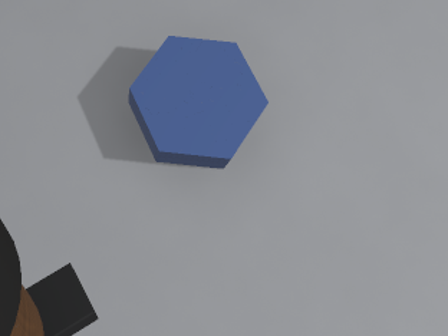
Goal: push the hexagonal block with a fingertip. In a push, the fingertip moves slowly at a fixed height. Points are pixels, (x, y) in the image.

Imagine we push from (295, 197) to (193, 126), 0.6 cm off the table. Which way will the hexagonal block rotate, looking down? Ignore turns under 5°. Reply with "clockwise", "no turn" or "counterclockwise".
clockwise
